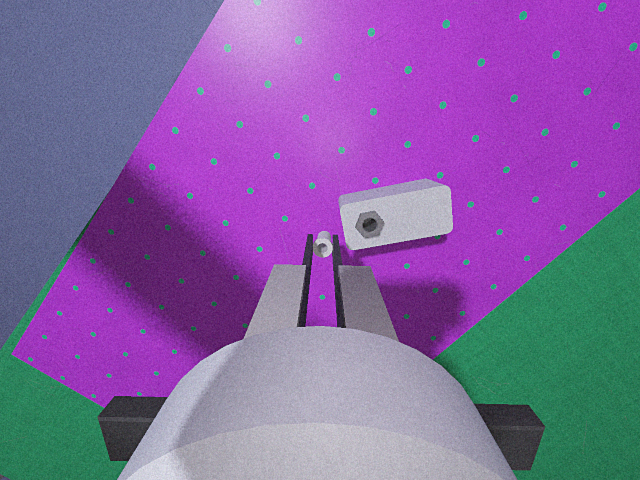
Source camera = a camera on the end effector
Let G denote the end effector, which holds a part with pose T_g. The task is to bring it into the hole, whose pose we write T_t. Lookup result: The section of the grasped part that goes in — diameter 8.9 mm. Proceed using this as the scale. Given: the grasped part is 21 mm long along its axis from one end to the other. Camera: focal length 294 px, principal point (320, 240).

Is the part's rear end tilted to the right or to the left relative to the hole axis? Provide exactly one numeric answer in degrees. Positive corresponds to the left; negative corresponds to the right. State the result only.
2.0
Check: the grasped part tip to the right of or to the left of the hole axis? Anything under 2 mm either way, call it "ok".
left
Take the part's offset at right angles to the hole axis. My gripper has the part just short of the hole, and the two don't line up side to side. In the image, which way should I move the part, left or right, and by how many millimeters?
Right, 31.3 mm
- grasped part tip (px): (324, 237)
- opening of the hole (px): (369, 225)
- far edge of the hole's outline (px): (371, 231)
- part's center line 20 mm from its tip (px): (322, 247)
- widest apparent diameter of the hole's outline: 14 px
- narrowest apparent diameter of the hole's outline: 13 px
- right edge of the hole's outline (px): (376, 223)
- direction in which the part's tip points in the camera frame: [0.07, -0.31, 0.95]
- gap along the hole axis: 7.8 mm
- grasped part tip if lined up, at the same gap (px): (371, 228)
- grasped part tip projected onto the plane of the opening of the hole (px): (324, 233)
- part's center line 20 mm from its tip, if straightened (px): (323, 247)
